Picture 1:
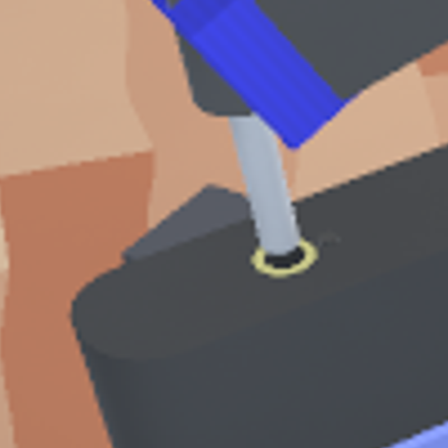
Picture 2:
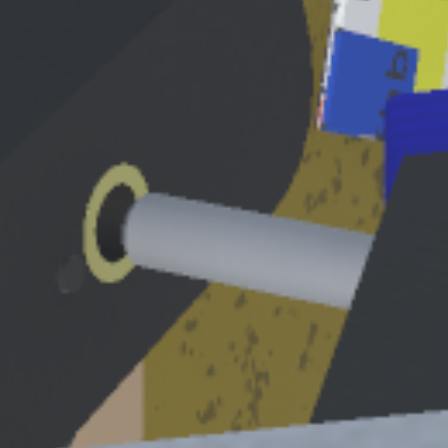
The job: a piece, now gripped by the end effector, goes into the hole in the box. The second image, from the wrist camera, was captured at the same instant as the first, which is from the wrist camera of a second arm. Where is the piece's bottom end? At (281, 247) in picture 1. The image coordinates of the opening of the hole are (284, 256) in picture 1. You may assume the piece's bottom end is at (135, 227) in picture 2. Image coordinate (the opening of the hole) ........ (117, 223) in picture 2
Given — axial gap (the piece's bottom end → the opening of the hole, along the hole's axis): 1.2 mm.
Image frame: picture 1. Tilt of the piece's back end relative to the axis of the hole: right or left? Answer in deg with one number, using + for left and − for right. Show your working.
Leading end at (281, 247)
10 mm back along its center line: (260, 163)
If it were straight, that would be at (262, 164)
The difference has a component of 0.9 px left
At about 10.23 px/mm, that's 0.9 / 10.23 = 0.1 mm
Its back end leans asin(0.1 / 10) = 1° that way, so its leading end points right
Final answer: 1
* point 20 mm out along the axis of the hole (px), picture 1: (244, 87)
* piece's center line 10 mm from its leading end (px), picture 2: (298, 259)
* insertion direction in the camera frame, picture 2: [-0.88, -0.10, 0.46]
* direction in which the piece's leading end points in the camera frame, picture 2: [-0.89, -0.13, 0.44]
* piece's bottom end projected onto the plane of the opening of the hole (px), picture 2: (117, 224)
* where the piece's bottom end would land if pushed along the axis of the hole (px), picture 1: (284, 256)
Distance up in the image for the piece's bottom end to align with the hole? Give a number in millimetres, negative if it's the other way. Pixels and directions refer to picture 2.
0.0
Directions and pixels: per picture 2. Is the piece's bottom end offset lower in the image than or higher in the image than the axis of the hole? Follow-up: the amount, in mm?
0.0 mm
